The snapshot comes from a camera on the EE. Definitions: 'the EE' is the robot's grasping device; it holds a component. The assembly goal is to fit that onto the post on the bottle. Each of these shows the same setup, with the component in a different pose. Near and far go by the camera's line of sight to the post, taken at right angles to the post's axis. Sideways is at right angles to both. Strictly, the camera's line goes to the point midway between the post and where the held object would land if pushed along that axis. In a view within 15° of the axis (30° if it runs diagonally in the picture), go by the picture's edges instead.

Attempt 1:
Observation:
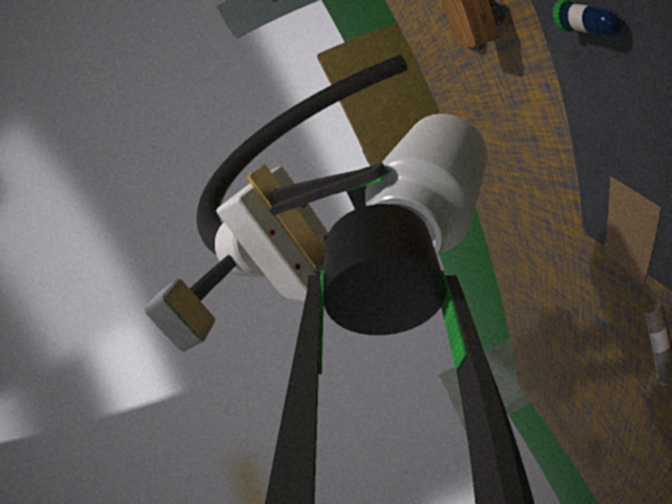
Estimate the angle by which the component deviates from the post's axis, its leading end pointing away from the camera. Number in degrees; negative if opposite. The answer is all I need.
9.8
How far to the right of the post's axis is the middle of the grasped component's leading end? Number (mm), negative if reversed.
-6.3
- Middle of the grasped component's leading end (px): [378, 247]
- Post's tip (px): [402, 233]
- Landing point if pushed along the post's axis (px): [394, 221]
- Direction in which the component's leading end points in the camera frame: [0.02, -0.67, 0.74]

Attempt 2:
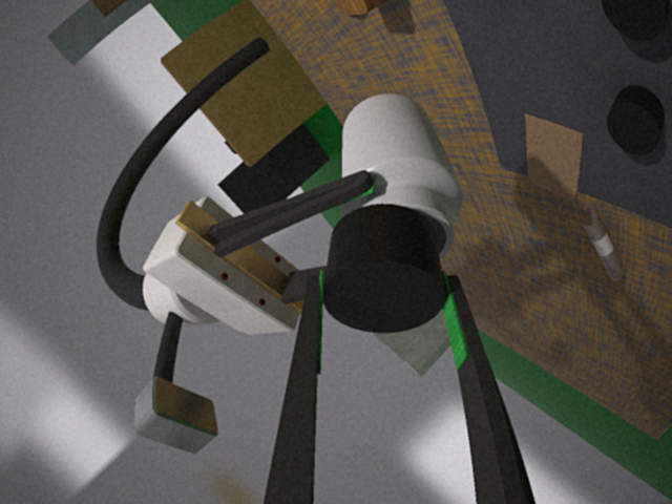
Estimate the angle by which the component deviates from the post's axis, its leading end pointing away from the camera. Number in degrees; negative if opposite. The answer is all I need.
1.0
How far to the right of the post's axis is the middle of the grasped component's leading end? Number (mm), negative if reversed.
-11.4
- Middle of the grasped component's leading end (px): [383, 244]
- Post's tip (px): [409, 242]
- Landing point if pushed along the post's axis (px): [383, 242]
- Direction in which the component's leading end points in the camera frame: [0.11, -0.72, 0.68]

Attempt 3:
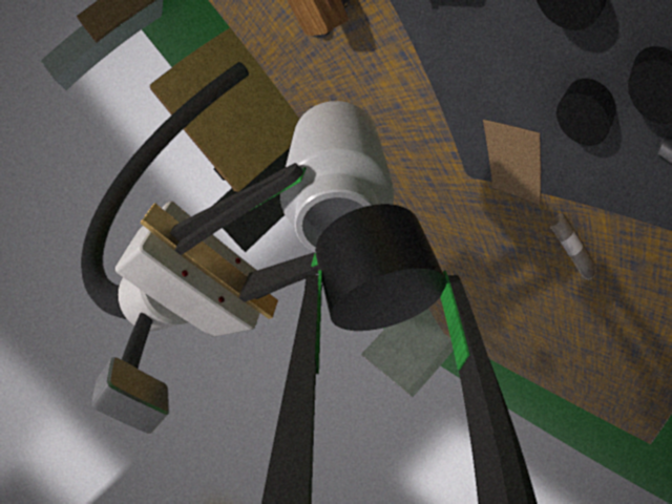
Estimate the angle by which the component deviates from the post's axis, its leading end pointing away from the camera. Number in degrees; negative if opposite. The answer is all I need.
-12.1
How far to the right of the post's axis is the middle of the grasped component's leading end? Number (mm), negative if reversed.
13.5
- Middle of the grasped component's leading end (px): [368, 242]
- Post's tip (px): [337, 227]
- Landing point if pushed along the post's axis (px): [365, 217]
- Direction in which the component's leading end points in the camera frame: [-0.20, -0.79, 0.59]

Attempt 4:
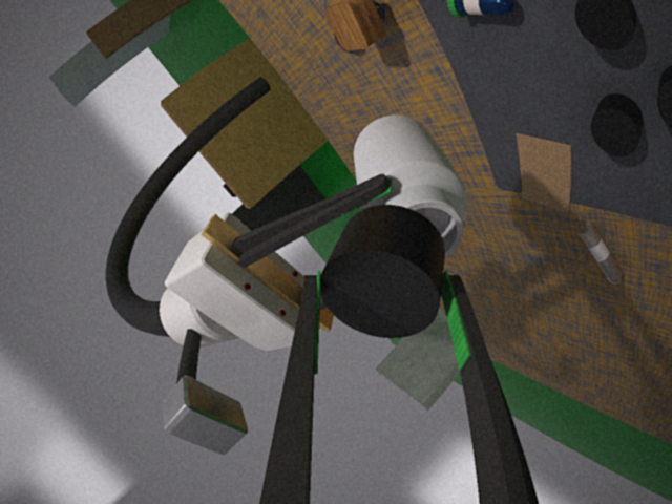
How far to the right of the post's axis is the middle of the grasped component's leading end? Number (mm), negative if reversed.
-16.1
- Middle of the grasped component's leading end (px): [392, 250]
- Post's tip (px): [424, 236]
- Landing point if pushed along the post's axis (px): [388, 227]
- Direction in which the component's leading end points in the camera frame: [0.33, -0.61, 0.72]

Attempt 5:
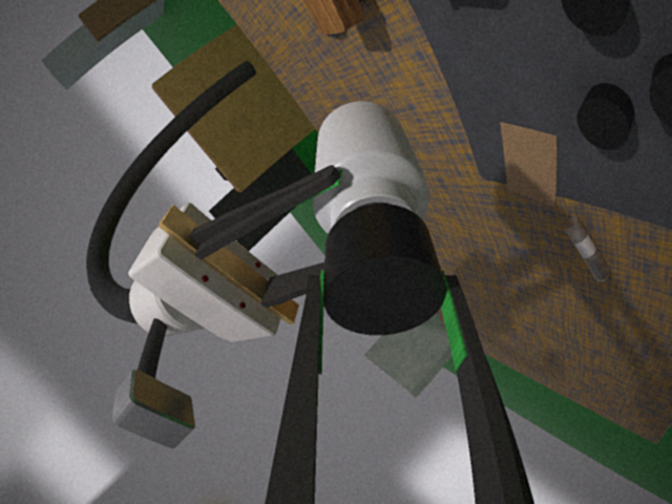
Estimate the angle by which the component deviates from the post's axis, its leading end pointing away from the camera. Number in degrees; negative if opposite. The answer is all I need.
0.0
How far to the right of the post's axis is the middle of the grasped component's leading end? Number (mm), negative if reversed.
0.0
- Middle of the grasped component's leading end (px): [378, 247]
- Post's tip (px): [376, 232]
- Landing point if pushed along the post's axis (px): [376, 232]
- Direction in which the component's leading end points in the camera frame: [0.02, -0.67, 0.74]

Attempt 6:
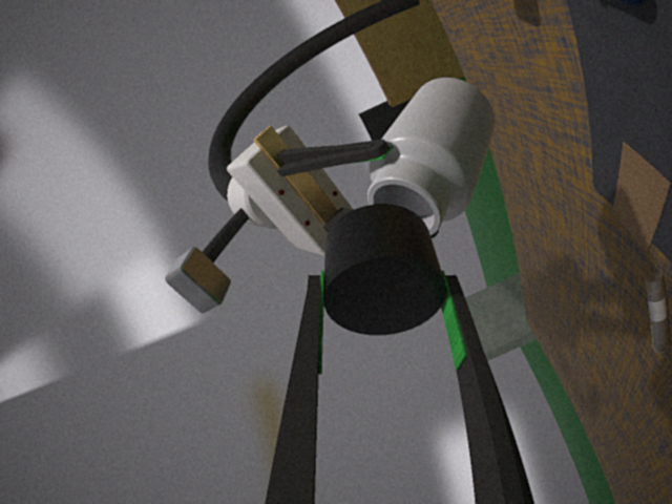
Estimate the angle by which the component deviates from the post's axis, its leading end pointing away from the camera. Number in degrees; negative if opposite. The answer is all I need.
21.8
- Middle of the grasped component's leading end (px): [378, 247]
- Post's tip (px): [403, 210]
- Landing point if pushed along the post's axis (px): [405, 199]
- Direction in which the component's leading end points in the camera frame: [0.02, -0.67, 0.74]

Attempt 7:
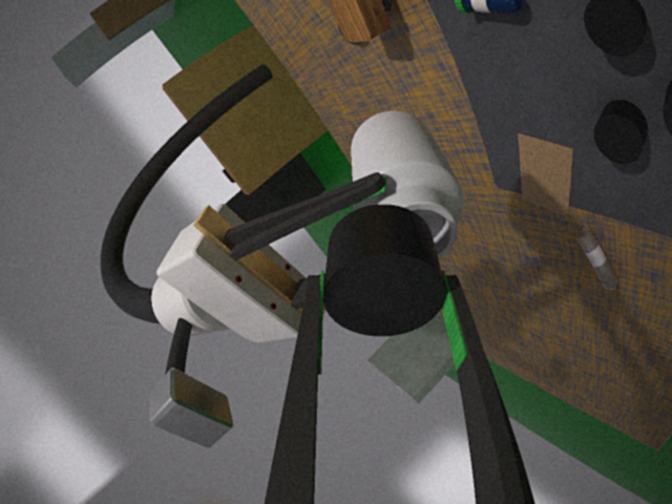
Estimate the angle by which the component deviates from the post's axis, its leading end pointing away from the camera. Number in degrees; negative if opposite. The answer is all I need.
1.7
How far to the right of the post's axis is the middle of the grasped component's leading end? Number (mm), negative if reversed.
-17.6
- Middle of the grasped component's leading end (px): [381, 248]
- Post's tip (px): [417, 237]
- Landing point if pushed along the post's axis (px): [378, 228]
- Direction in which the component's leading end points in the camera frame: [0.08, -0.65, 0.76]

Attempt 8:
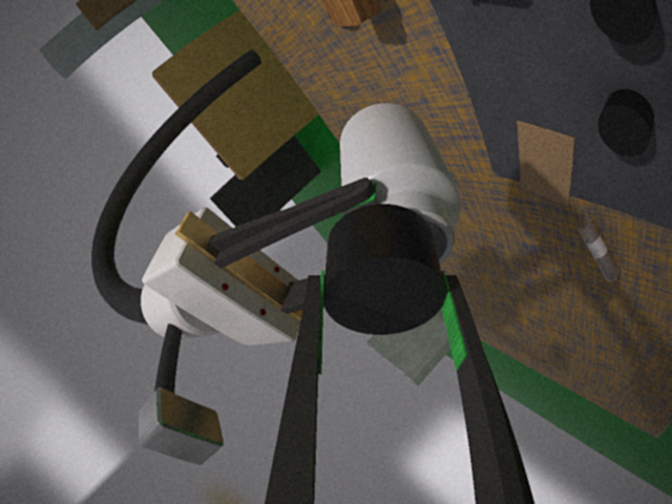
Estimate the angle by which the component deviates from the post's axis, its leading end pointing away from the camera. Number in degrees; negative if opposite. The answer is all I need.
1.9
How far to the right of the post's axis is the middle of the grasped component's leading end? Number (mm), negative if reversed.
-13.3
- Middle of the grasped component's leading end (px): [380, 246]
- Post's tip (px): [410, 248]
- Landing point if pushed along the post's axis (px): [380, 244]
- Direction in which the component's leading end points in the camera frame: [0.06, -0.69, 0.72]
